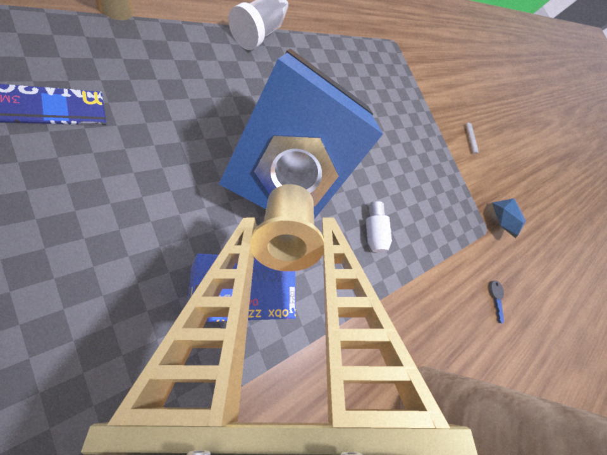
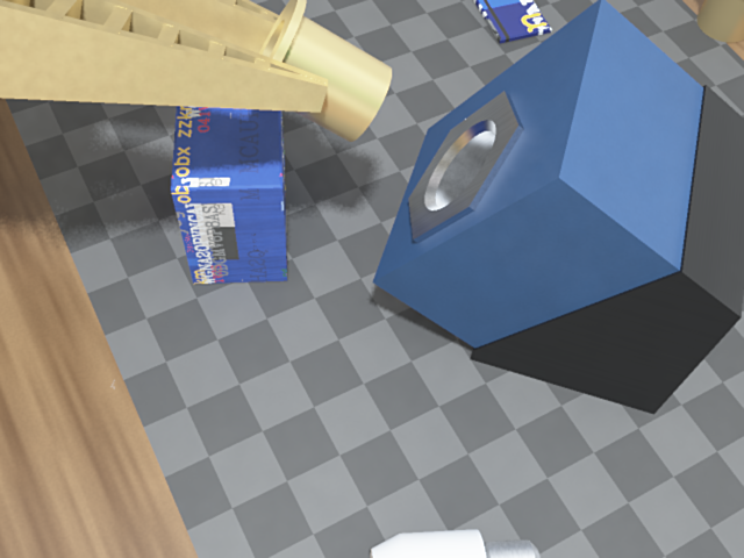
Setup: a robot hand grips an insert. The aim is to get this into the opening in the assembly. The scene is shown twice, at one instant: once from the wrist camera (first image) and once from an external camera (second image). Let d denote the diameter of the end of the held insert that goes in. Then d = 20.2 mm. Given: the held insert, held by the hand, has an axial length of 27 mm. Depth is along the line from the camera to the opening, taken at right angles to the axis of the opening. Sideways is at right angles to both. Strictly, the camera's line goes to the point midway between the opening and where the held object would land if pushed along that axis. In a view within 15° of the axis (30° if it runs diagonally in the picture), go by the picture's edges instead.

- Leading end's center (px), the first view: (290, 203)
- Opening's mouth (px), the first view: (296, 173)
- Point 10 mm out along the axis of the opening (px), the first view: (294, 182)
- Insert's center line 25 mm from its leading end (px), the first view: (287, 244)
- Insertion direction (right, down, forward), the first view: [0.06, -0.60, 0.80]
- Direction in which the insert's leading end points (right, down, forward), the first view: [0.01, -0.68, 0.74]
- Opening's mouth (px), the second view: (459, 164)
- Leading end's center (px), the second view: (369, 104)
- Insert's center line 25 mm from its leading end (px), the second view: (277, 52)
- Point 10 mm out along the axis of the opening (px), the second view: (428, 142)
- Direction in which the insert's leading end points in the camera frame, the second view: [0.85, 0.41, 0.34]
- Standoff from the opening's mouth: 27.6 mm
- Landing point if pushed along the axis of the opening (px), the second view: (455, 167)
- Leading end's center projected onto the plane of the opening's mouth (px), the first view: (295, 175)
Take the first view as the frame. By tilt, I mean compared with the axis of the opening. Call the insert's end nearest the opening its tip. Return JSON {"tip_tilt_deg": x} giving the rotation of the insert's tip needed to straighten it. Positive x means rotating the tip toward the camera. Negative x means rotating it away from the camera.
{"tip_tilt_deg": -5}
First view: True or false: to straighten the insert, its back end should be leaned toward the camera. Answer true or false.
true
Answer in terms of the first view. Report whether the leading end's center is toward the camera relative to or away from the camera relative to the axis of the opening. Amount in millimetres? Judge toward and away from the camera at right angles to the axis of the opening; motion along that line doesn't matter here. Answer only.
Away, 1.2 mm
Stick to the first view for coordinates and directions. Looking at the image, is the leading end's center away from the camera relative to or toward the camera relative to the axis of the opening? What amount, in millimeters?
Away, 1.2 mm
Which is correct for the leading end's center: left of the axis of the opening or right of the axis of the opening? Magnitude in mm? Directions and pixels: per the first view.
Left, 0.1 mm
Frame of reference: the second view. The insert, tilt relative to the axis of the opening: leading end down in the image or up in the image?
Up
